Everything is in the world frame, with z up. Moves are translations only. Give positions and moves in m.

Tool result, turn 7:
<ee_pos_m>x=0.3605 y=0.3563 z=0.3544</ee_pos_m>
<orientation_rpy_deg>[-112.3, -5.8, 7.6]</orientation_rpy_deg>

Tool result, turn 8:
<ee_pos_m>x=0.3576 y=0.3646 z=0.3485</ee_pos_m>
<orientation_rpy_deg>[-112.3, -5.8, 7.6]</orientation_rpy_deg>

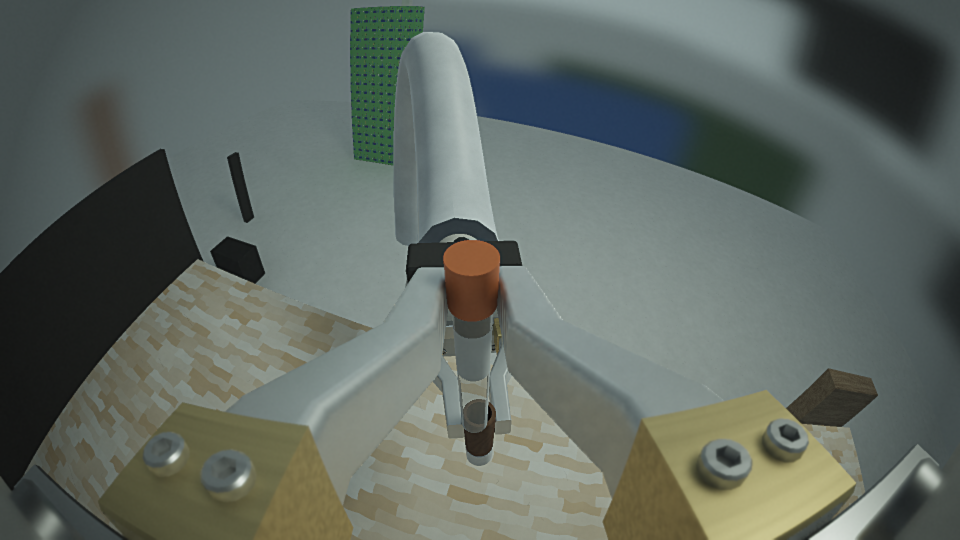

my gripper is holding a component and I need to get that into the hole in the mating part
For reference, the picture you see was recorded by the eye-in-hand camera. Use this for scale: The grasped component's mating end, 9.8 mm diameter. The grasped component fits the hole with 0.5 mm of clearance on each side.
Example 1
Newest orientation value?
[-112.3, -5.8, 7.6]
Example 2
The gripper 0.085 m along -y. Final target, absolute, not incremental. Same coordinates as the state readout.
x=0.3576 y=0.2796 z=0.3485
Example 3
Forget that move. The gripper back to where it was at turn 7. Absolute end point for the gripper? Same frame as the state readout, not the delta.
x=0.3605 y=0.3563 z=0.3544
